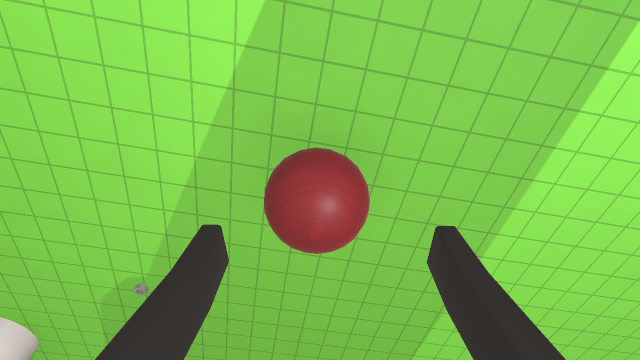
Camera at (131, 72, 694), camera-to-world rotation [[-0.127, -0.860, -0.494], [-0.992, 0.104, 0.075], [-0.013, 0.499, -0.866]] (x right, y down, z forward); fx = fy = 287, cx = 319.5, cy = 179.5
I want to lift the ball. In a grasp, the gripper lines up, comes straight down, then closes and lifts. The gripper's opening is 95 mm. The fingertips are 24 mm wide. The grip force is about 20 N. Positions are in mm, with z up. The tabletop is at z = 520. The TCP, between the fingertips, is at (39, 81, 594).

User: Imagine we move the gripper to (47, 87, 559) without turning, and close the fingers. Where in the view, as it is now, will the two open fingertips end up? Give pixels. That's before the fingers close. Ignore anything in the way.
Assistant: (229, 190) and (400, 191)

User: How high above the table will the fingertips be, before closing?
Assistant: 39 mm

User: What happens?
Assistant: It's held firmly, and lifts cleanly.

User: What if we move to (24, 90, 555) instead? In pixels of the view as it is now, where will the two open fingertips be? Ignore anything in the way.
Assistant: (238, 219) and (393, 219)

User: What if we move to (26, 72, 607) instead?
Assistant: (246, 284) and (460, 286)
